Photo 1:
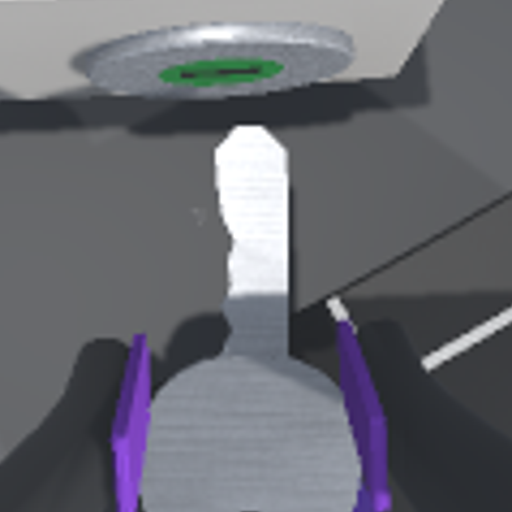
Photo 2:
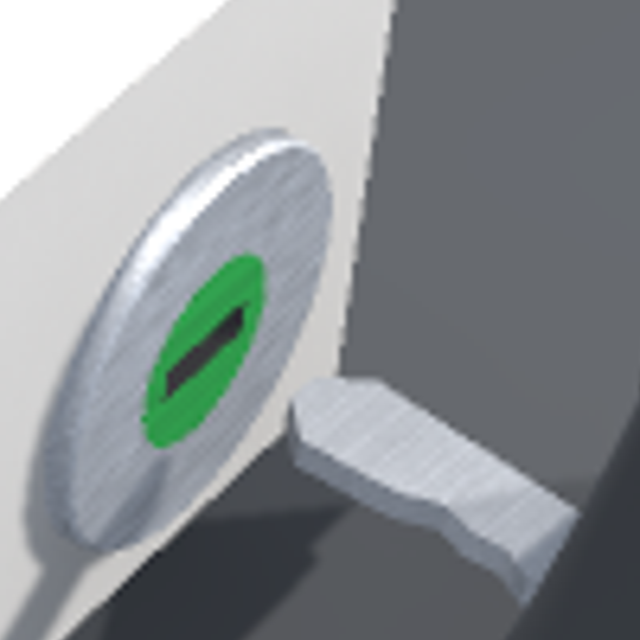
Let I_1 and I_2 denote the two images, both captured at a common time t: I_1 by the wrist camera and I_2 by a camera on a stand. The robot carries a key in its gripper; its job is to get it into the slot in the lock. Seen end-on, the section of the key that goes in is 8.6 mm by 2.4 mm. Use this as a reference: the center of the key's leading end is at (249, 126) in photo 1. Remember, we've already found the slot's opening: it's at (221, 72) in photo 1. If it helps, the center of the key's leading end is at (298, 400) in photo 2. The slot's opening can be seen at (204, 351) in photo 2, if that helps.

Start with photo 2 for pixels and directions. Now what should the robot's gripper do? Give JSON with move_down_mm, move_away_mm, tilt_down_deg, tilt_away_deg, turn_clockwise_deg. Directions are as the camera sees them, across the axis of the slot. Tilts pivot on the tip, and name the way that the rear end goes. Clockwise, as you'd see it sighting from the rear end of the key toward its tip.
{"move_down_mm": 0.0, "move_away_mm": -4.3, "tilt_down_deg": -6, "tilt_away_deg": -1, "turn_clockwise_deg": -2}
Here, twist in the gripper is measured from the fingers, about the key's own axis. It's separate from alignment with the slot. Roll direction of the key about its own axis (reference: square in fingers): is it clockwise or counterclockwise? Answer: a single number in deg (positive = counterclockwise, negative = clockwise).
-2
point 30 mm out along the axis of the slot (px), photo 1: (237, 333)
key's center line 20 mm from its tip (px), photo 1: (249, 297)
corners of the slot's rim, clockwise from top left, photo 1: (180, 72), (261, 67), (260, 72), (180, 77)
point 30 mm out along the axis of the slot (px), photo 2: (590, 548)
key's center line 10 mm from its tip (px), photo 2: (418, 478)
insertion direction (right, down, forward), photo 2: [-0.73, -0.45, 0.51]
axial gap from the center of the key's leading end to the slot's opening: 6.0 mm
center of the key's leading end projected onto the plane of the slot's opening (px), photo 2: (224, 361)
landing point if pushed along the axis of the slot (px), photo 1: (245, 76)
